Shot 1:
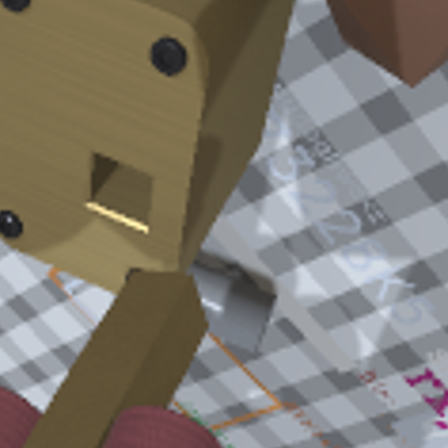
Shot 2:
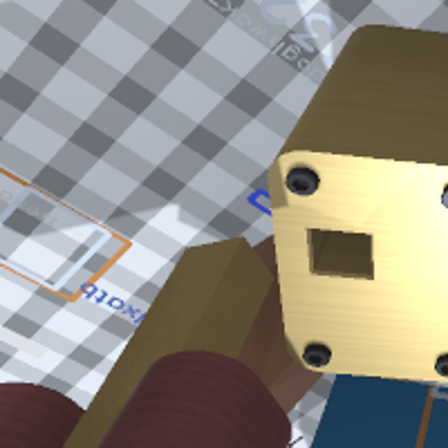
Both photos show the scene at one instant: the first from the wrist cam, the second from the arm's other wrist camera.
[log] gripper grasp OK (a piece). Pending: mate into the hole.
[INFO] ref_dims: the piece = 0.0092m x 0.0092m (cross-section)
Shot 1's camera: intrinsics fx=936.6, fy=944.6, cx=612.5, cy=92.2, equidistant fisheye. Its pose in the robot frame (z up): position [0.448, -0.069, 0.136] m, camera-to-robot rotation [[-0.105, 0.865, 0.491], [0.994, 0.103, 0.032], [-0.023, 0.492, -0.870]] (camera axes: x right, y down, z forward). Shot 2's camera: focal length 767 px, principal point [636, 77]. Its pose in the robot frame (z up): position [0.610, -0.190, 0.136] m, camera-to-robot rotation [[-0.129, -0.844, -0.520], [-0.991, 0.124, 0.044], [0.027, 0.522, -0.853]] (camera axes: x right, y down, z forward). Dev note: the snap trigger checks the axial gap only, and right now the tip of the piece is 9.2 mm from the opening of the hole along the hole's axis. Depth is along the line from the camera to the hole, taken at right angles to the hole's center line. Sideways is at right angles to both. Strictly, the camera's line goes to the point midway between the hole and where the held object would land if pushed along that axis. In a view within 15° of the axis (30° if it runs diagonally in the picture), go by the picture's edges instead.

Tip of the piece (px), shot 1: [172, 297]
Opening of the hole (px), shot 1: [118, 191]
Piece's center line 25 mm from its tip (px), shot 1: [97, 430]
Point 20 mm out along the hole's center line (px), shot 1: [53, 283]
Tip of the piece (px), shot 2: [231, 261]
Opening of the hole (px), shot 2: [340, 254]
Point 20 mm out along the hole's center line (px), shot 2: [298, 354]
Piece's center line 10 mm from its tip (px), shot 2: [202, 315]
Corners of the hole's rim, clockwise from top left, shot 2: [309, 230], [369, 236], [370, 277], [312, 272]
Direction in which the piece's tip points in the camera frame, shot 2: [-0.03, -0.55, 0.83]
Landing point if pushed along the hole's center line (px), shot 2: [255, 220]
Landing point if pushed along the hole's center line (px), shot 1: [196, 254]
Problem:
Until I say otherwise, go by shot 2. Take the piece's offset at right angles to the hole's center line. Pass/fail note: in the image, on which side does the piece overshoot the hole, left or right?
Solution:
Left
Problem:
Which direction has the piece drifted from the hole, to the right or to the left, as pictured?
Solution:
It has drifted to the left.
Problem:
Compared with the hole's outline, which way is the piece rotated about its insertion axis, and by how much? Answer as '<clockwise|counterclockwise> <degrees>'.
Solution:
counterclockwise 22.5
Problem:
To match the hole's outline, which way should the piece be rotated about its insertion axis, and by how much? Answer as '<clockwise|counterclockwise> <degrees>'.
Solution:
clockwise 22.5
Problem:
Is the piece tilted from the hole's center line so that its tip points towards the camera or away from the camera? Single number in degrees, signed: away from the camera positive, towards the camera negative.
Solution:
-1.6
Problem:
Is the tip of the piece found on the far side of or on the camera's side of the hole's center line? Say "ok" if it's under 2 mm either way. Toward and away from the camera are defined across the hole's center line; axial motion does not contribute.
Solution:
ok
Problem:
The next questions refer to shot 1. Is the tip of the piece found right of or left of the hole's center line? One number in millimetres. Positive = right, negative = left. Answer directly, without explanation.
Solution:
14
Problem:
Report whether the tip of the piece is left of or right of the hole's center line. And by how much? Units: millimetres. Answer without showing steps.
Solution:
Right, 14 mm
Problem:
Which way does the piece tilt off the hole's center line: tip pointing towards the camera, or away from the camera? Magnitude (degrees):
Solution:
Away, 1.7°
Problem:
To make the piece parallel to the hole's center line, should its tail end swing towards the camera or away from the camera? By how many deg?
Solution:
Away, 1.7°
